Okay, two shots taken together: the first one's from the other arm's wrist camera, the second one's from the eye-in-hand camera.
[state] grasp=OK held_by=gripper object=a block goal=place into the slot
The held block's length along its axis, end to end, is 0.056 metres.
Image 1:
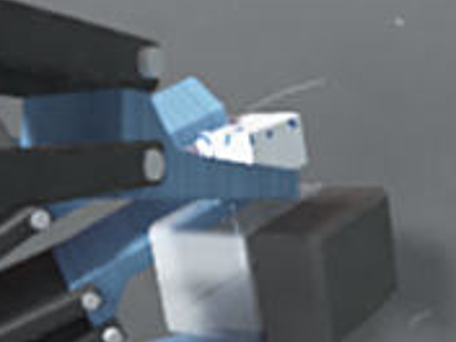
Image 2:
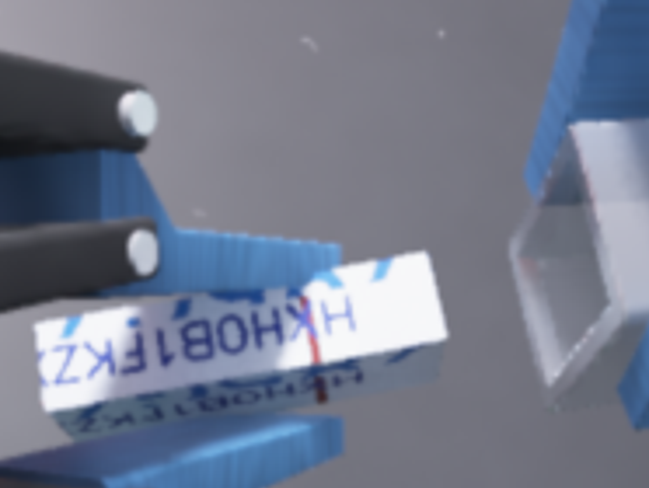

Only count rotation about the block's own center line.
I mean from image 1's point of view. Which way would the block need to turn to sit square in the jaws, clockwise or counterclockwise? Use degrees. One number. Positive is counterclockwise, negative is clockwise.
24

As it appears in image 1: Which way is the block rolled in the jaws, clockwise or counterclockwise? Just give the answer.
Clockwise
